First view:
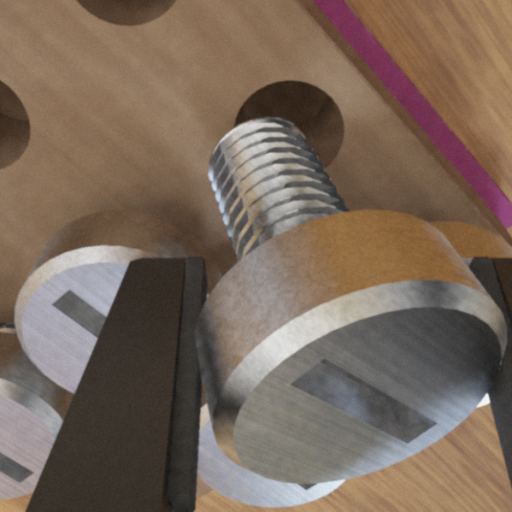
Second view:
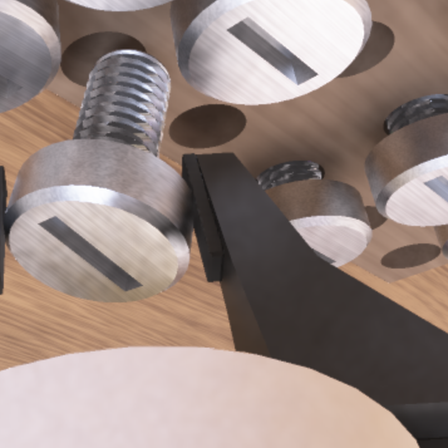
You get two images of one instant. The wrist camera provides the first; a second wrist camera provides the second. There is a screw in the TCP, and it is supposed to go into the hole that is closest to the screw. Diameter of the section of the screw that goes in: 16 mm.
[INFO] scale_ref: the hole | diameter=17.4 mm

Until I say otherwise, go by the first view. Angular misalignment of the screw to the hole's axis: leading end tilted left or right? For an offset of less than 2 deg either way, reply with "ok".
Left
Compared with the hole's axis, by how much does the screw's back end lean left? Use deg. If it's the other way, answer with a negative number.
-13
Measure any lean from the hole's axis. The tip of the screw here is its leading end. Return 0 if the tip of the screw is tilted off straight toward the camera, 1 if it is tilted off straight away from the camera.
0
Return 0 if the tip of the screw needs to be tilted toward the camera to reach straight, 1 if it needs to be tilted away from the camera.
1
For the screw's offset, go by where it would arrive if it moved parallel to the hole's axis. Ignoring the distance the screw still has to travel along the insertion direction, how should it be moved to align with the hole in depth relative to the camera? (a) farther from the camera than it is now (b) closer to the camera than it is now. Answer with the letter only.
b
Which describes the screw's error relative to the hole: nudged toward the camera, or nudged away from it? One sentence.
It's nudged away from the camera.
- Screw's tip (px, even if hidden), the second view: (130, 78)
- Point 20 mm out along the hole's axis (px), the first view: (297, 196)
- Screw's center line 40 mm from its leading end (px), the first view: (361, 385)
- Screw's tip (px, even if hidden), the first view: (258, 160)
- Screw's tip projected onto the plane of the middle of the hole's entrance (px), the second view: (127, 54)
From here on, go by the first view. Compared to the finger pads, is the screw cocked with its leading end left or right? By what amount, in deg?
Left, 14 deg
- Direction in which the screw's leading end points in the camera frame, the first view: [-0.25, -0.59, 0.77]
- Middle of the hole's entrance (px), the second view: (103, 61)
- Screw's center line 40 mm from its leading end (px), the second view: (94, 244)
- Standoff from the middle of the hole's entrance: 6.1 mm
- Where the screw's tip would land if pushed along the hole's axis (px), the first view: (258, 143)
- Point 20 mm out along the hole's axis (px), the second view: (112, 143)
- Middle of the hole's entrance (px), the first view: (288, 133)
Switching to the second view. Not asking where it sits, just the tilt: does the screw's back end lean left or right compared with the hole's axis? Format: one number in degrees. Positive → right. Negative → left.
-13
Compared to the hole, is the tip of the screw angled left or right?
Right.
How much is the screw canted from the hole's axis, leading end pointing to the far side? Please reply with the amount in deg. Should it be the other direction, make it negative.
10
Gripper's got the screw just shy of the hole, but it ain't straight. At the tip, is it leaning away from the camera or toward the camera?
Away
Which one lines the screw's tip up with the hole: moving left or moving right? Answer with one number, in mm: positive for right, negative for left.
-4.9
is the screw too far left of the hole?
no
